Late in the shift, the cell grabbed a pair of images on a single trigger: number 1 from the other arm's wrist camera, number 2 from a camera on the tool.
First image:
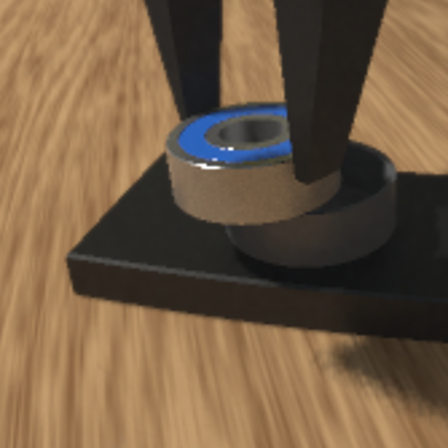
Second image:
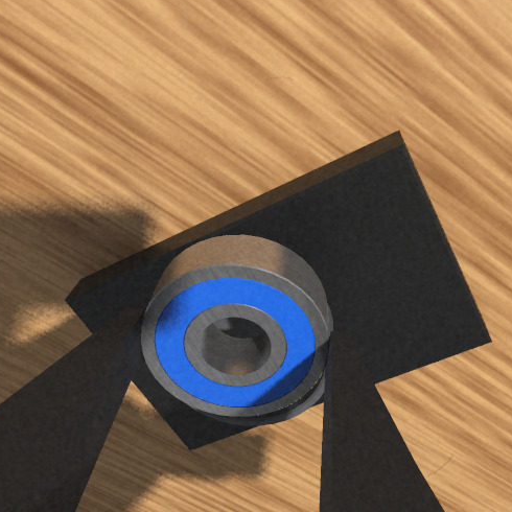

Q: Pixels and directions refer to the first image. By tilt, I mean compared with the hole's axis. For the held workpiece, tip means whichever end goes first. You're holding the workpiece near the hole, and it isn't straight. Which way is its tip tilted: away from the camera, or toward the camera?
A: toward
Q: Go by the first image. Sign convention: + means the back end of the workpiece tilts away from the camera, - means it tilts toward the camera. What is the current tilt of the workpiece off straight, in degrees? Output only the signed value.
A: +2
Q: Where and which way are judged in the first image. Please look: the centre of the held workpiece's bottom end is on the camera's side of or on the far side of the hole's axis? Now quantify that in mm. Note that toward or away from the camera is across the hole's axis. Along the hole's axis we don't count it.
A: Camera's side, 13 mm
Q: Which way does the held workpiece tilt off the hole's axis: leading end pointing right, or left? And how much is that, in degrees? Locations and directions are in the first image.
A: Right, 2°
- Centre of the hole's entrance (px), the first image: [308, 171]
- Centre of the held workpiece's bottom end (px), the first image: [257, 183]
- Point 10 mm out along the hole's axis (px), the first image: [307, 137]
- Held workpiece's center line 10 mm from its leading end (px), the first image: [253, 146]
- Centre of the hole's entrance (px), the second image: [245, 361]
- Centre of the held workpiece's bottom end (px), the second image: [241, 311]
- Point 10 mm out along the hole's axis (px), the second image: [239, 386]
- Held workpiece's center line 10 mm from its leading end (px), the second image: [237, 336]
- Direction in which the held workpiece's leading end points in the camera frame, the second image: [-0.02, -0.46, 0.89]
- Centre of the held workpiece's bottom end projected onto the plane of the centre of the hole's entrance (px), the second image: [244, 302]
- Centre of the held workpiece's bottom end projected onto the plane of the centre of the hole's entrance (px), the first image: [258, 197]
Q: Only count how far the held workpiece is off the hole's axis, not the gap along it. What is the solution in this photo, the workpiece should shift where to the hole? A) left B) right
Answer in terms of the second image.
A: B
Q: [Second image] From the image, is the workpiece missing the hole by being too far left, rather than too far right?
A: Yes
